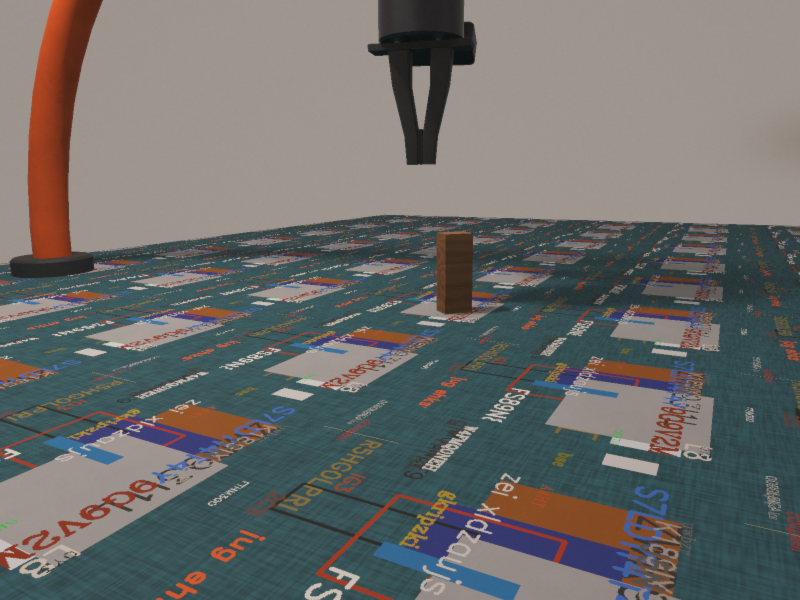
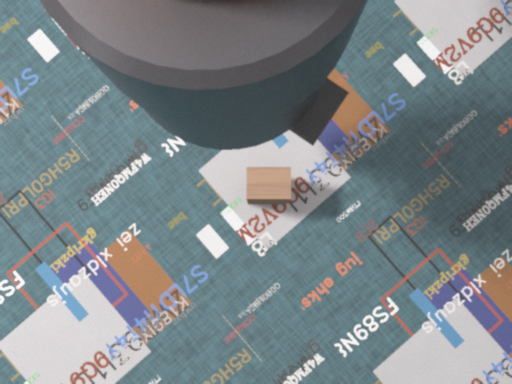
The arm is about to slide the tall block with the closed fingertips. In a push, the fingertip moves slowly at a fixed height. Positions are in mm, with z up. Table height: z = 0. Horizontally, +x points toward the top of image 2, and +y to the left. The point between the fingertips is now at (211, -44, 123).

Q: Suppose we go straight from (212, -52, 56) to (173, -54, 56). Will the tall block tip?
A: Yes.
